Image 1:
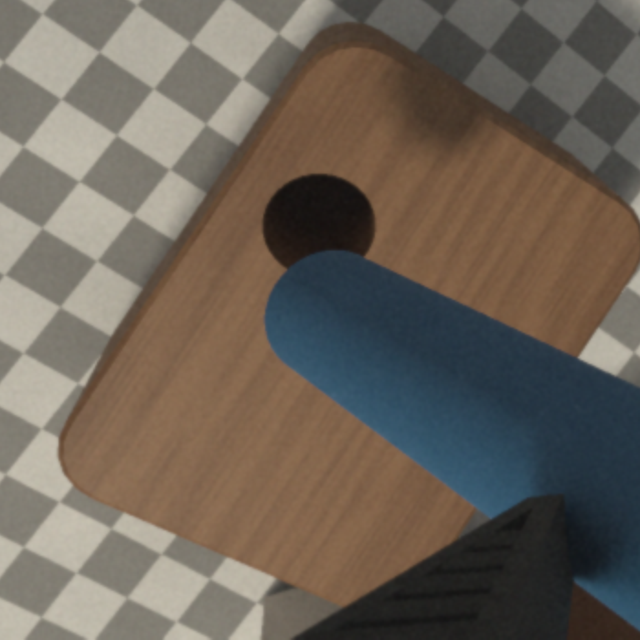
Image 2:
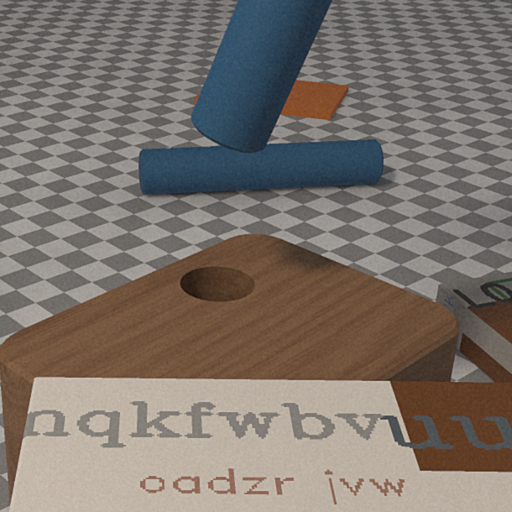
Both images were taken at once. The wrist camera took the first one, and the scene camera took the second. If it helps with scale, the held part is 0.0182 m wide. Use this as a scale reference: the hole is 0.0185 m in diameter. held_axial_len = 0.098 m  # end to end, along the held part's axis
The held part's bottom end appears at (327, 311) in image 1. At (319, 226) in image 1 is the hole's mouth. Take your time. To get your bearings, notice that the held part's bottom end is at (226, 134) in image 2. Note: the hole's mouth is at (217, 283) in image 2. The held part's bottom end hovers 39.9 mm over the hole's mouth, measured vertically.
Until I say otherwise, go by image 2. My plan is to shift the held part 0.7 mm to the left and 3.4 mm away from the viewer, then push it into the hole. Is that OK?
Not yet. Swing the held part's back end 20.0 deg to the left, pivoting on its tip. Then make that move, and guide it straight in.
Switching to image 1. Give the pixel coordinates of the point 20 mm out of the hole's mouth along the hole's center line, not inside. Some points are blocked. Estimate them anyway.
(319, 255)
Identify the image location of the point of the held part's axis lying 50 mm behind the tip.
(490, 409)
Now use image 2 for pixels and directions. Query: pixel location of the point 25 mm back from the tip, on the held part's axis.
(271, 31)
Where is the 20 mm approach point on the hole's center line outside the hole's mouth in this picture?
(220, 209)
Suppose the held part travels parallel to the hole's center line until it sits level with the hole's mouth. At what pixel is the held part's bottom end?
(219, 290)
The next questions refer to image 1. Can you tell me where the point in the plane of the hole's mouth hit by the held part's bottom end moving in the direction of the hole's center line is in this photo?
(327, 244)
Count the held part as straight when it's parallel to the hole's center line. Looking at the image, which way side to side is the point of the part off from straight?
Left
